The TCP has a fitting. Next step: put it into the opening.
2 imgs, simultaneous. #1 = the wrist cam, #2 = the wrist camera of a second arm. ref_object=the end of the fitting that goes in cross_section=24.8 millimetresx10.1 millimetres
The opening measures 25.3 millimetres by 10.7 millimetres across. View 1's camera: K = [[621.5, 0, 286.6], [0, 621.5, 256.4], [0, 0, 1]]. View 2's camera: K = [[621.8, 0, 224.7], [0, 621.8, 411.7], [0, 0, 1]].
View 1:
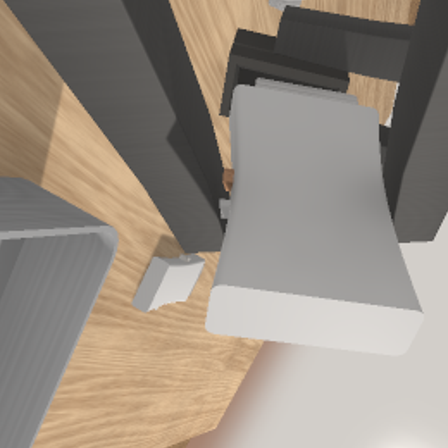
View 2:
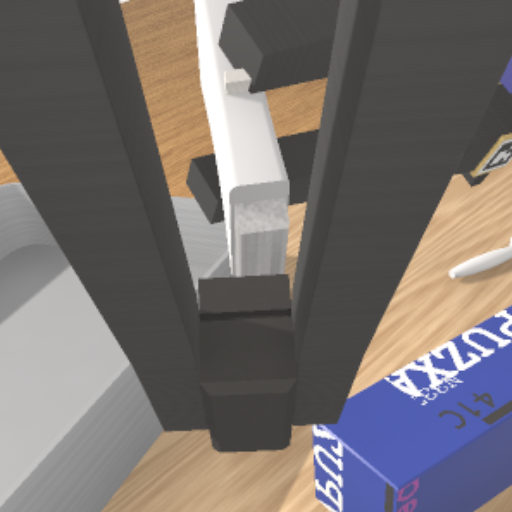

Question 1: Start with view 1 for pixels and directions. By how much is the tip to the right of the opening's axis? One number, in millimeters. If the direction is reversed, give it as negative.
5.1
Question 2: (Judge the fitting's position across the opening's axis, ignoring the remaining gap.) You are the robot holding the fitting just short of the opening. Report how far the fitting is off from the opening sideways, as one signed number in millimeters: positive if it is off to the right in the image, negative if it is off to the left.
+5.1 mm
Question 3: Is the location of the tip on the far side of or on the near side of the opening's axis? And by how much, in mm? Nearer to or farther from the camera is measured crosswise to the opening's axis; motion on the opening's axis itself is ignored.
3.5 mm to the near side
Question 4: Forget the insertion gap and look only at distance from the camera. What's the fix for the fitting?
Move it away from the camera.
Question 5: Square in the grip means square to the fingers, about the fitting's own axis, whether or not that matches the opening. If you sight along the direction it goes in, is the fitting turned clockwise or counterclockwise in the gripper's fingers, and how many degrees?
Clockwise, 15 degrees
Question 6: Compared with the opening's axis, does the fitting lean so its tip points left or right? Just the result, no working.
left
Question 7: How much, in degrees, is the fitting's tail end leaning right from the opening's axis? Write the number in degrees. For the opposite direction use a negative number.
3
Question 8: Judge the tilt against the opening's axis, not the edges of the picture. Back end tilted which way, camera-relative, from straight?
Away from the camera.
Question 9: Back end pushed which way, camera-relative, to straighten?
Toward the camera.
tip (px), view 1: (302, 103)
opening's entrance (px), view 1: (283, 98)
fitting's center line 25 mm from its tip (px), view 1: (305, 161)
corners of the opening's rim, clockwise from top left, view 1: (239, 68), (334, 90), (324, 127), (232, 106)
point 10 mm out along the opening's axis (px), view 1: (281, 114)
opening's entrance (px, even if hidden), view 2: (245, 322)
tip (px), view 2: (262, 266)
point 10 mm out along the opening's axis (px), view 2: (243, 283)
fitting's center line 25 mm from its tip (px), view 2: (246, 173)
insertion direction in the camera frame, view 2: [0.03, 0.91, -0.42]
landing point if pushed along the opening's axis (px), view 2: (265, 309)
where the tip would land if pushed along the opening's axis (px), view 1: (303, 87)
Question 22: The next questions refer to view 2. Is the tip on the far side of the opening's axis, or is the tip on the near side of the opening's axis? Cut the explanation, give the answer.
near side
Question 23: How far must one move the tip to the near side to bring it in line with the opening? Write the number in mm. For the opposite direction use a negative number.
-4.4
